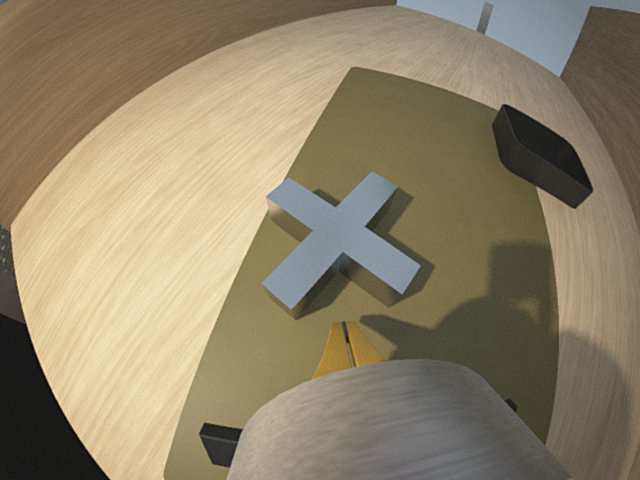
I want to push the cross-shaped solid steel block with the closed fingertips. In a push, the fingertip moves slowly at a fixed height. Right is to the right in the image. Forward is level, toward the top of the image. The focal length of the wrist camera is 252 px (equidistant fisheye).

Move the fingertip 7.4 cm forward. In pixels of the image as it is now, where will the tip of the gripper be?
(339, 220)

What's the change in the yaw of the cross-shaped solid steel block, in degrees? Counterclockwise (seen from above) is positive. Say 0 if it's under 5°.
0
